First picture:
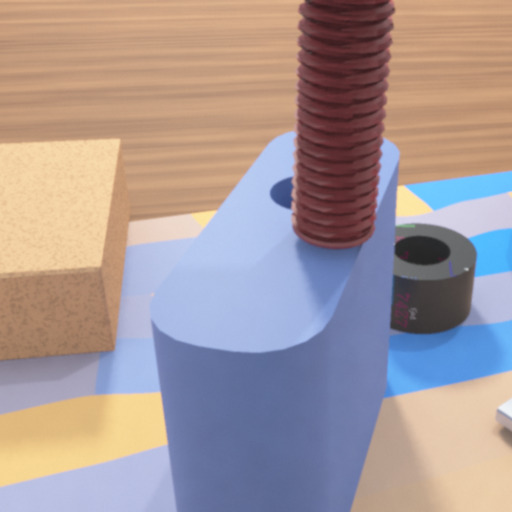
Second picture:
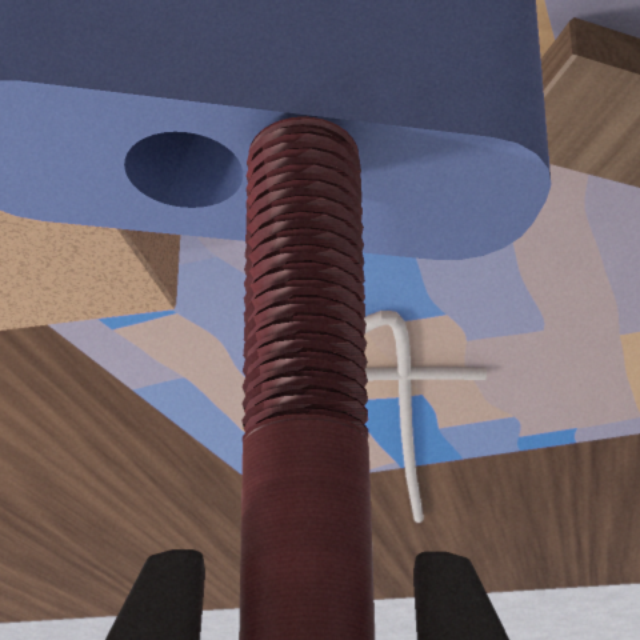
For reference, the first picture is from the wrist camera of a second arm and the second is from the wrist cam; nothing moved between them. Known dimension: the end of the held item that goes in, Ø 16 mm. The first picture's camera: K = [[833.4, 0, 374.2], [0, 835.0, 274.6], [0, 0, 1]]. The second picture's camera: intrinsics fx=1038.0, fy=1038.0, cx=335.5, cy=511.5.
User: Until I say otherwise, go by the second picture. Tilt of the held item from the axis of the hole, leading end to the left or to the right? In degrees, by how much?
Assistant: Left, 1°

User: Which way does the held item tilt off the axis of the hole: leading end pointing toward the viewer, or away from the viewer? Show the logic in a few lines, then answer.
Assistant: If it were straight, the held item would be seen about 51° from end-on
It's seen about 49° from end-on
Its back end leans 51 - 49 = 2° toward the viewer, so its leading end points away from the viewer
=> Away

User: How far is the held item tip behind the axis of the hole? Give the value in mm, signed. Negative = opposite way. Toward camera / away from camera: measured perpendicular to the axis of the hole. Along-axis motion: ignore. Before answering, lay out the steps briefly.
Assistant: The second picture: leading end at (303, 154), hole at (184, 171)
The first picture: leading end at (333, 228), hole at (311, 192)
Let g be the gap along the axis, d the offset away from the second picture's camera, and s the offset to the right in the second picture
s ≈ 16.8 mm
In the second picture it looks -4.0 mm out along the axis: 0.79 g + 0.61 d - 0.04 s = -4.0
In the first picture it looks 4.0 mm across the axis (right is positive): -0.98 d - 0.2 s = 4.0
Solving: g = 1.6 mm, d = -7.5 mm
=> -7.5

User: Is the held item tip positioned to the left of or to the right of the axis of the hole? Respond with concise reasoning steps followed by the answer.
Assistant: Leading end at (303, 154), hole at (184, 171)
Gap along the axis ≈ 1.6 mm
Pushed straight in, it lands at (303, 145)
Its miss has a component of 118.7 px to the right
Scale that way ≈ 7.07 px/mm
Offset = 118.7 / 7.07 = 16.8 mm
=> Right
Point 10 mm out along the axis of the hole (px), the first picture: (310, 147)
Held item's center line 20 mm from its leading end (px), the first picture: (339, 129)
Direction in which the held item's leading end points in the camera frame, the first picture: [-0.08, 0.83, 0.55]
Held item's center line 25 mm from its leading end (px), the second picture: (304, 307)
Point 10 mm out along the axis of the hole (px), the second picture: (180, 230)
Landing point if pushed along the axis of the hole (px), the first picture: (332, 236)
